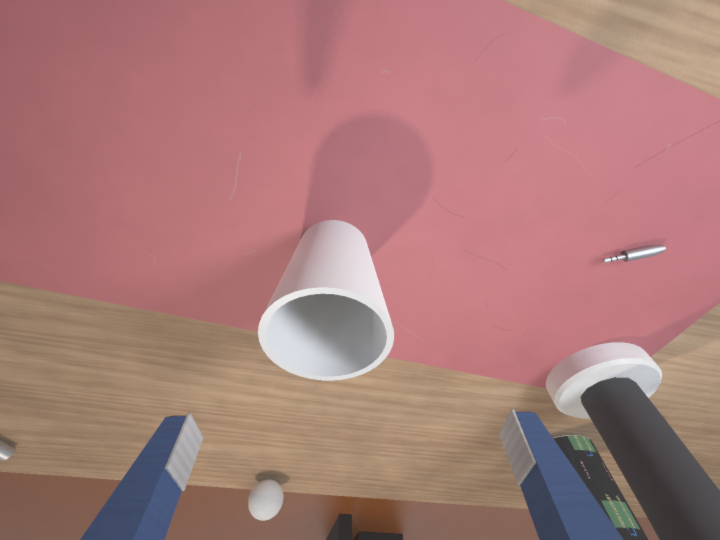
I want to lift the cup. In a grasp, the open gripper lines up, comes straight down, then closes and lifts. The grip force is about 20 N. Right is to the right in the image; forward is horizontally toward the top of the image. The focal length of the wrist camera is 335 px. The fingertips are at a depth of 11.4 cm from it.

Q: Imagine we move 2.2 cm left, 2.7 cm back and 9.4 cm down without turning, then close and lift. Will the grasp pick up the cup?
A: Yes.

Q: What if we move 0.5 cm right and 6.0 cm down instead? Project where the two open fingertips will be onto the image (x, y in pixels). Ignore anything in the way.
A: [253, 304] and [469, 303]

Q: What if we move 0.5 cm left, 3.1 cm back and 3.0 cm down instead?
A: [228, 399] and [453, 396]

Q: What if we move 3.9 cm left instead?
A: [81, 426] and [391, 422]

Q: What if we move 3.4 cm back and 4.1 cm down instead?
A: [247, 382] and [457, 380]

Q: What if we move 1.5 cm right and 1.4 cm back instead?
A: [248, 444] and [534, 440]

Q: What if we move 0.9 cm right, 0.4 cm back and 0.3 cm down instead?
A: [230, 422] and [523, 419]

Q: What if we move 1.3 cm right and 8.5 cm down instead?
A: [278, 273] and [470, 272]
